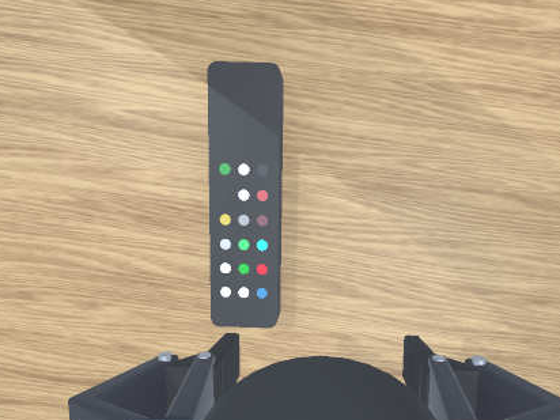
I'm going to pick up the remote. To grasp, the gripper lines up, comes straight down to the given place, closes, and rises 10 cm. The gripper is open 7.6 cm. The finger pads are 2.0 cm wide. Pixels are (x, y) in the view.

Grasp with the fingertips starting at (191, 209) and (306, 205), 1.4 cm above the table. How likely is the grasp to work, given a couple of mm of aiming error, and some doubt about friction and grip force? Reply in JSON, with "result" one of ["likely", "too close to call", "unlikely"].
{"result": "likely"}
